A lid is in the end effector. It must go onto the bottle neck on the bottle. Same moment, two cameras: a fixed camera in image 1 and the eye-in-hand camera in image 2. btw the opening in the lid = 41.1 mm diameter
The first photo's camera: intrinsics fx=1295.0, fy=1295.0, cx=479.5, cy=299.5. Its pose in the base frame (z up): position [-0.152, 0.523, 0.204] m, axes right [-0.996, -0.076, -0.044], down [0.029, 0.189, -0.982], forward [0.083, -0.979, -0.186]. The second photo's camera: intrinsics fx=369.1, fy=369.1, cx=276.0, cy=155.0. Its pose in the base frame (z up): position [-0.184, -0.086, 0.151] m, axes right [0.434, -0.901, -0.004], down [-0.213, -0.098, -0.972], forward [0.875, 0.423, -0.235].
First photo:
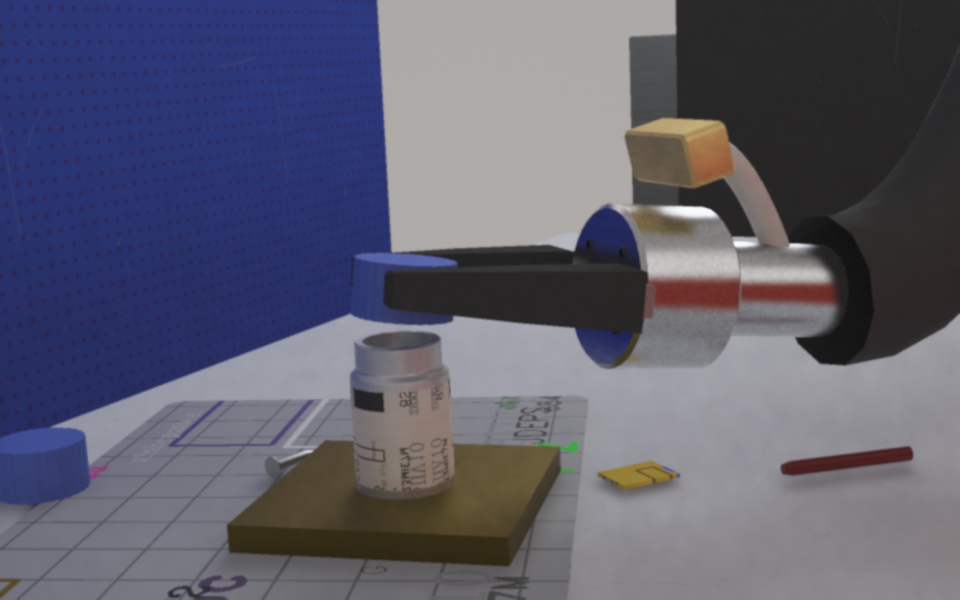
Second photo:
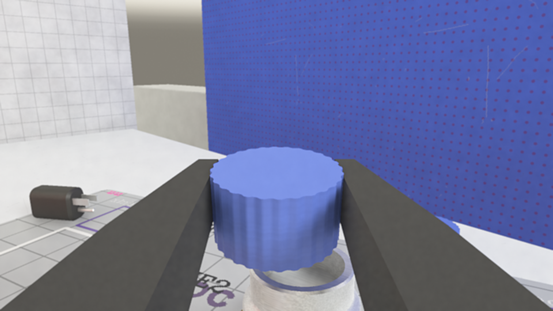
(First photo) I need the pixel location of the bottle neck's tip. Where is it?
[397, 339]
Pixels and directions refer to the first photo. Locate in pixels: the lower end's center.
[402, 316]
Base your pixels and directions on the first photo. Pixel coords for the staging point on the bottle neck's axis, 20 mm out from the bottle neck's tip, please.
[395, 295]
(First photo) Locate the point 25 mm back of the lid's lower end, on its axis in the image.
[405, 260]
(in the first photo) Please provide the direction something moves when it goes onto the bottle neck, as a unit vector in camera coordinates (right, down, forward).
[0.04, 0.98, 0.19]
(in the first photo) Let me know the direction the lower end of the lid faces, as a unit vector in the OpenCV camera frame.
[-0.07, 0.99, 0.14]
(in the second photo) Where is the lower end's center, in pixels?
[276, 232]
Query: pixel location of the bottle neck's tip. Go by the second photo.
[301, 262]
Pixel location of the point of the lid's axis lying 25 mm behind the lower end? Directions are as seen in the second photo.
[276, 169]
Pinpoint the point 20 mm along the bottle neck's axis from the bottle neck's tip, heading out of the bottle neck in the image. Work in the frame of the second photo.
[302, 212]
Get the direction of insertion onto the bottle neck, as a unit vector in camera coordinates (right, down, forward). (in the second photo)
[0.00, 0.97, 0.23]
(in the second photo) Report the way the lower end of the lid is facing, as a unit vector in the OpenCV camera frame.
[0.00, 0.93, 0.36]
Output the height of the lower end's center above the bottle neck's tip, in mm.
12.0 mm
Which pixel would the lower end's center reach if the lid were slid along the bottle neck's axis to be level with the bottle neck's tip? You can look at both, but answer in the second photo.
[276, 261]
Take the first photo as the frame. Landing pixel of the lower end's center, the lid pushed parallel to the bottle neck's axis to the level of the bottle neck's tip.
[403, 343]
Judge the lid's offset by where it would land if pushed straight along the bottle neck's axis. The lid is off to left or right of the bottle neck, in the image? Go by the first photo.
Right
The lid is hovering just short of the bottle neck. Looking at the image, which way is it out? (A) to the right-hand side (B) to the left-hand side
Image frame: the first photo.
A
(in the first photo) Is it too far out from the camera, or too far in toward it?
Too far in toward the camera, 9.0 mm.
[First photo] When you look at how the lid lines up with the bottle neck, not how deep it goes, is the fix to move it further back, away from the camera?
Yes
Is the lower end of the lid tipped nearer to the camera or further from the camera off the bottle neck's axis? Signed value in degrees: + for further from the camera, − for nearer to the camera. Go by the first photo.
-2
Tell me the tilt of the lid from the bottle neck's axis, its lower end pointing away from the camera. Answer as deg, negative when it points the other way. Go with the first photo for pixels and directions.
-2
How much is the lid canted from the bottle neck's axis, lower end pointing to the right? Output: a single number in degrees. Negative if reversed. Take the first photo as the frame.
-7
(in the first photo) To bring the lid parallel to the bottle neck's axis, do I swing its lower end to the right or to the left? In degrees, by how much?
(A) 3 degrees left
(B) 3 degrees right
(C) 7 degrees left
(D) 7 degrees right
D
